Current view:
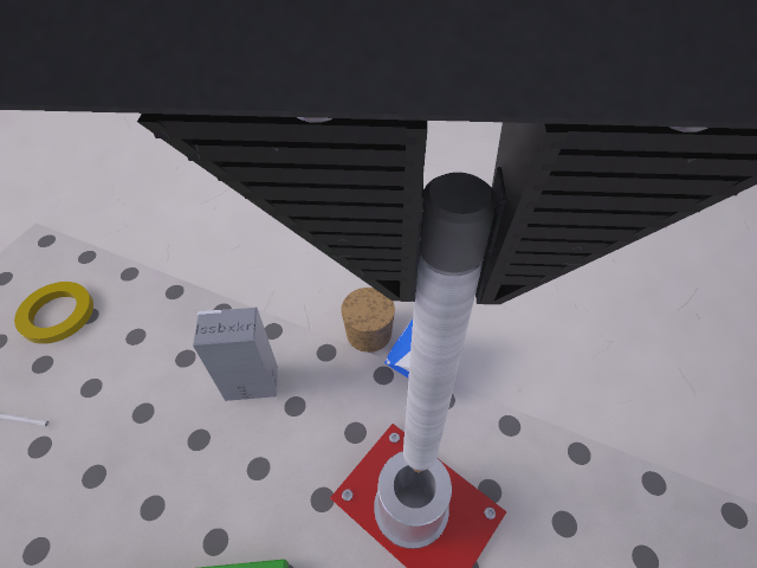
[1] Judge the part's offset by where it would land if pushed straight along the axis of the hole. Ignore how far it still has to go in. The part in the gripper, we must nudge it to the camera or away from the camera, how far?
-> Away from the camera, 0.7 mm.

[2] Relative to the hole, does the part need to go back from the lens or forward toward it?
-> Back from the lens, 0.7 mm.

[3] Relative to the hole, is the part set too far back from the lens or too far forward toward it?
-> Too far forward toward the lens, 0.7 mm.
